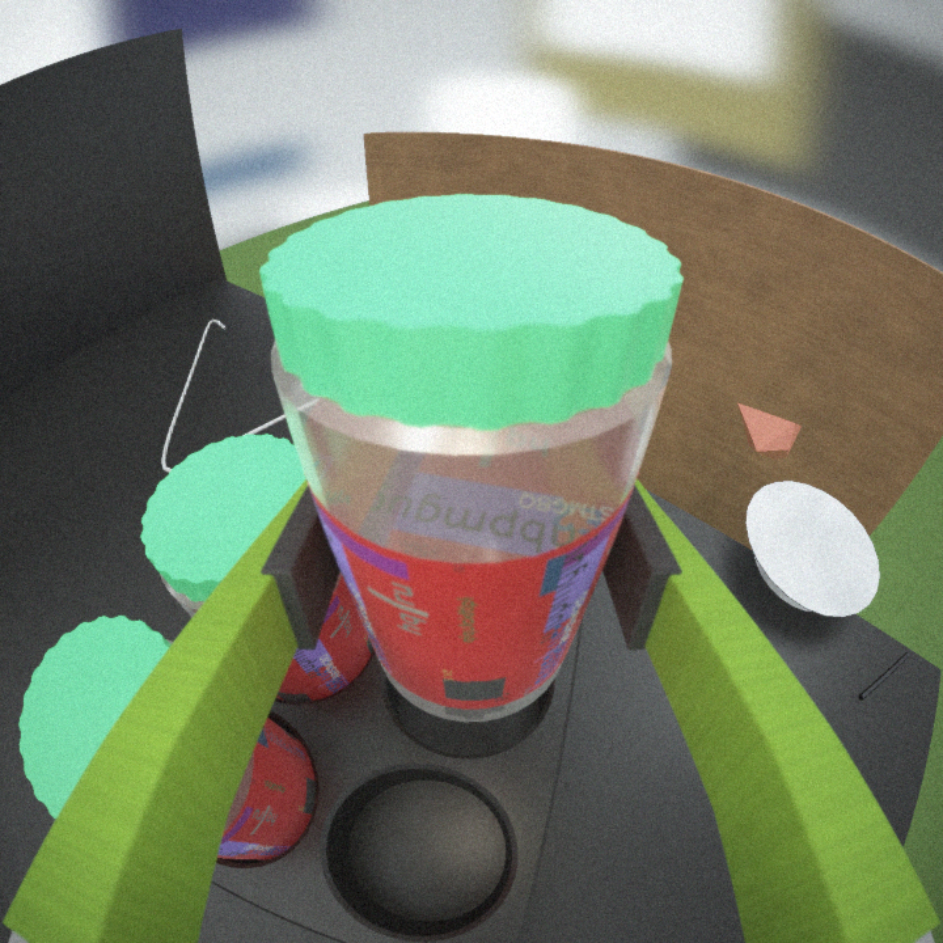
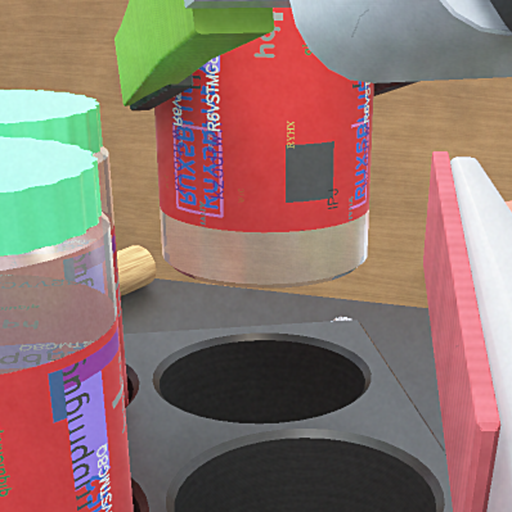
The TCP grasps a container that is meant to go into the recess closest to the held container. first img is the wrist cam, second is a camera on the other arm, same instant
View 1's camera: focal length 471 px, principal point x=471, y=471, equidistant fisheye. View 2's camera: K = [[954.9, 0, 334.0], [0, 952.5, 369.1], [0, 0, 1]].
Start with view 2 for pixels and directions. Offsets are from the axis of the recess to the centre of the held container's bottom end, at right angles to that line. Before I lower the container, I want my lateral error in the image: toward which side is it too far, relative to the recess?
The right.

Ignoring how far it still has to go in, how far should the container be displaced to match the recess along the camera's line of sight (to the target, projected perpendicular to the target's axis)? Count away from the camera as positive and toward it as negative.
-1.2 mm

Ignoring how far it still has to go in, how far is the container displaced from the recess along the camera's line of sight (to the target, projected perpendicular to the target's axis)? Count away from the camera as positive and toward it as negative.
+1.2 mm

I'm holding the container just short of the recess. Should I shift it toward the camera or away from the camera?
I should shift it toward the camera.
